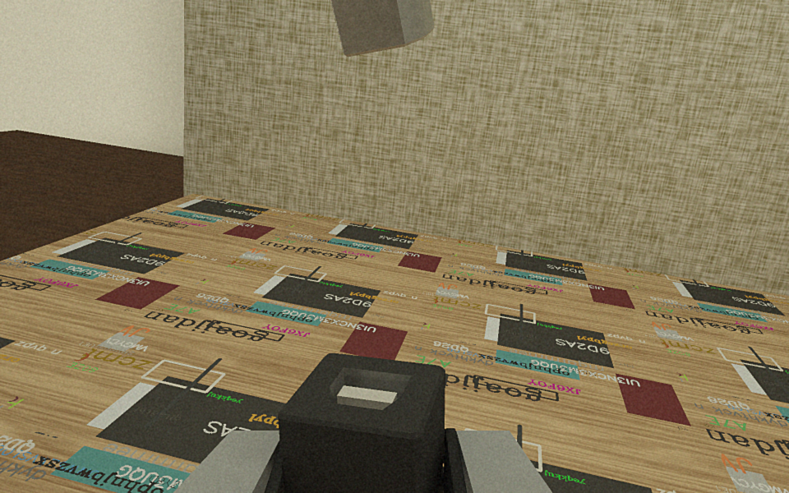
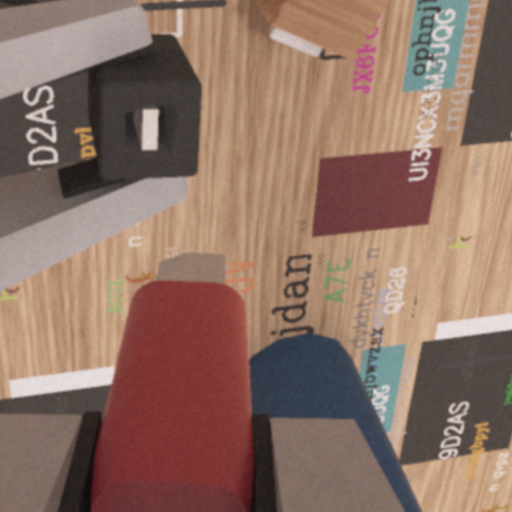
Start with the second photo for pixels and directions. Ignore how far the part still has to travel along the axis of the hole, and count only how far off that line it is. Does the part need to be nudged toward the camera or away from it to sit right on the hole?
Toward it

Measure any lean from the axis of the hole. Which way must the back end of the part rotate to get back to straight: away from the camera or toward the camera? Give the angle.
Away from the camera, 12°

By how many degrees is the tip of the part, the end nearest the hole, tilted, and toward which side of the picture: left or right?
9° to the right

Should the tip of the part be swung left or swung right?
It should be swung left.

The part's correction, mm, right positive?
1.3 mm

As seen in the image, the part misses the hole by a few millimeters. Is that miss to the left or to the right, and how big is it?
To the left, 1.3 mm

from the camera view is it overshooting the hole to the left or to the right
to the left
